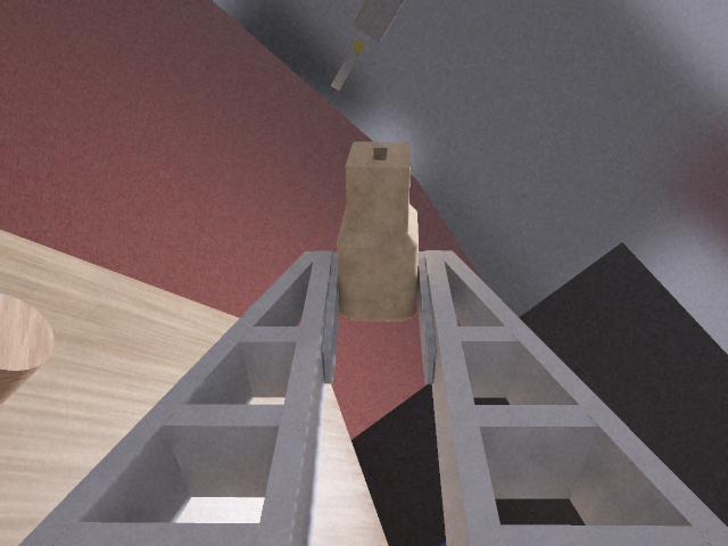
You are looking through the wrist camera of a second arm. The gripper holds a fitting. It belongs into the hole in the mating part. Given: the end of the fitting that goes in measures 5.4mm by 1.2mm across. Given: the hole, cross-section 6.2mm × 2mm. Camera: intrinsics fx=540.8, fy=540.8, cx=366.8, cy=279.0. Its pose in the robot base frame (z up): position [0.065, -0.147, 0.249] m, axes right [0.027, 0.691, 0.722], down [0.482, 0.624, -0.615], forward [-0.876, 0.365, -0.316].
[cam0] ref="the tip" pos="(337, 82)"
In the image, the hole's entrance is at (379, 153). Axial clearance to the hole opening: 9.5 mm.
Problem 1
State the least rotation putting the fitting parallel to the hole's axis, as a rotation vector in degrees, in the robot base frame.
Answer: [31, -6, -7]
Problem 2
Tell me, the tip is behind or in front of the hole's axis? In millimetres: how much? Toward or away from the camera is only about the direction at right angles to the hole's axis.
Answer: 0 mm
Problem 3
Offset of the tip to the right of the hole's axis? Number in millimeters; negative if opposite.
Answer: -6
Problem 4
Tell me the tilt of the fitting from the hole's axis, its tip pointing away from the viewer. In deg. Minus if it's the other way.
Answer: +10
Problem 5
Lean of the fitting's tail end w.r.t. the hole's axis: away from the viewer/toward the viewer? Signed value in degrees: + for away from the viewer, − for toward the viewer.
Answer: -10
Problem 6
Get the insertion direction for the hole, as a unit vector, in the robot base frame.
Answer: [0.00, 0.73, -0.69]
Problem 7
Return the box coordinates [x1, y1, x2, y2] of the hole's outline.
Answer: [371, 147, 387, 160]
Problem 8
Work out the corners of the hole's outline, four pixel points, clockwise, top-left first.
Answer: (373, 147), (387, 147), (386, 160), (371, 160)
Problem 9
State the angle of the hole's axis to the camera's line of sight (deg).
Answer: 74 degrees
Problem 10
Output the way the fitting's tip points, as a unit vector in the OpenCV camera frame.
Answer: [-0.52, 0.67, 0.53]
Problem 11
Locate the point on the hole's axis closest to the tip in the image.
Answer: (380, 82)
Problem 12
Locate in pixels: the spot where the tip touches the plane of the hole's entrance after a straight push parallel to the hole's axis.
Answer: (339, 154)
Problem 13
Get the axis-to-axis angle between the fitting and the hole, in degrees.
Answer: 33 degrees
